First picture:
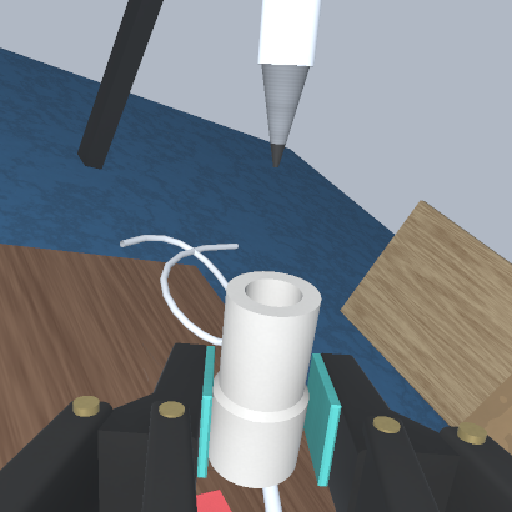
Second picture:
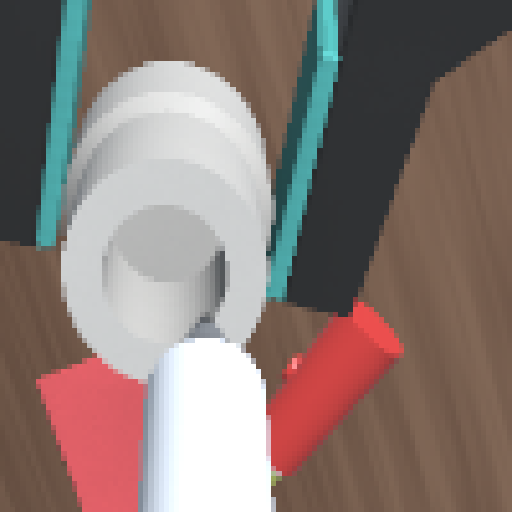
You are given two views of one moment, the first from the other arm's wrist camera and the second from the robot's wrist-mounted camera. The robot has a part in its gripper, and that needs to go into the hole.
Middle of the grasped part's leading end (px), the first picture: [275, 167]
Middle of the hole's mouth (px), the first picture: [273, 292]
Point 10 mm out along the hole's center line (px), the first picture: [279, 250]
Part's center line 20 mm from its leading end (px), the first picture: [287, 44]
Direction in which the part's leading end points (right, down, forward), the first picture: [-0.05, 0.91, 0.41]
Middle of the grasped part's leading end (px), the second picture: [205, 319]
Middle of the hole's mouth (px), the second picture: [164, 275]
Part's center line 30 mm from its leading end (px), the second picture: [205, 474]
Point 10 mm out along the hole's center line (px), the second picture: [163, 302]
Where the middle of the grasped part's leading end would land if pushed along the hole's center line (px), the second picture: [203, 241]
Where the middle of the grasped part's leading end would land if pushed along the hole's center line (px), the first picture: [259, 299]
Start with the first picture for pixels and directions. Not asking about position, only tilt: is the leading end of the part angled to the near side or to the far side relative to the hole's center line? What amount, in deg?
Near side, 5 degrees
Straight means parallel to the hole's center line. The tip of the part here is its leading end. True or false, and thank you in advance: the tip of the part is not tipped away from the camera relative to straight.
True
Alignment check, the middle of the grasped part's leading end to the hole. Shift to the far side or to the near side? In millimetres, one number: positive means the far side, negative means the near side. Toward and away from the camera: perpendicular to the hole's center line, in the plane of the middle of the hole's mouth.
4.1
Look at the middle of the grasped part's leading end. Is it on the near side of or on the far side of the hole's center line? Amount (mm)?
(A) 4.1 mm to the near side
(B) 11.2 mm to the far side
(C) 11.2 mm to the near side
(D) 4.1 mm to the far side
A
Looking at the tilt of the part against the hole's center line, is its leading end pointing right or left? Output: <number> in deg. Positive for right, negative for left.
1
